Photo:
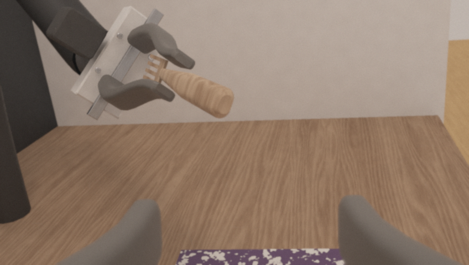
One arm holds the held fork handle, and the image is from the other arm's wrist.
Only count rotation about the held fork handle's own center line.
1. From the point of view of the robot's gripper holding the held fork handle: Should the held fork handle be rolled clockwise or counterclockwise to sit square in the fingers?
counterclockwise
